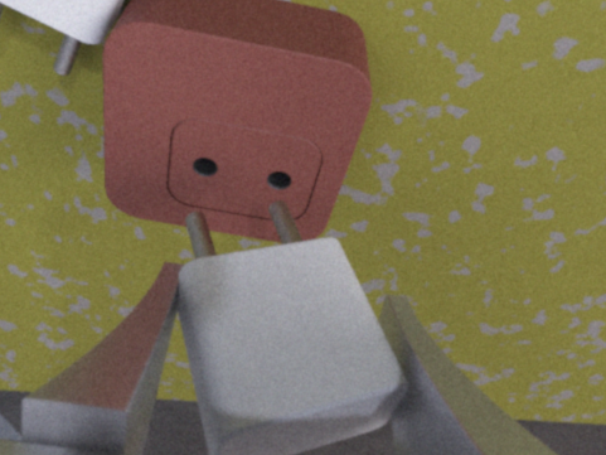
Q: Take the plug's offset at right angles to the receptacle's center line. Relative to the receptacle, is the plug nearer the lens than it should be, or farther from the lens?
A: Nearer
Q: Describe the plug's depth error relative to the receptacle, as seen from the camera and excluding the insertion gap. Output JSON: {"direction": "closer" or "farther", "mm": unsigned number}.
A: {"direction": "closer", "mm": 4.8}
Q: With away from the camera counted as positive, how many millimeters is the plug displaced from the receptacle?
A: -4.8 mm
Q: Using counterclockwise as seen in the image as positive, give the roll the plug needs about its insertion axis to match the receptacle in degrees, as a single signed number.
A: -2
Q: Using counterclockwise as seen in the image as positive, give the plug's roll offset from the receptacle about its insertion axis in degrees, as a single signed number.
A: 2
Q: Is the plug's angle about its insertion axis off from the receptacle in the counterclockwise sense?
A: Yes.
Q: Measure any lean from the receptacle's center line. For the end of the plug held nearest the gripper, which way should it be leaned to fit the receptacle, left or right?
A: left
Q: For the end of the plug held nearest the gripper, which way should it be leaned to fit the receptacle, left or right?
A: left
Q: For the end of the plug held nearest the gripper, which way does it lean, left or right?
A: right
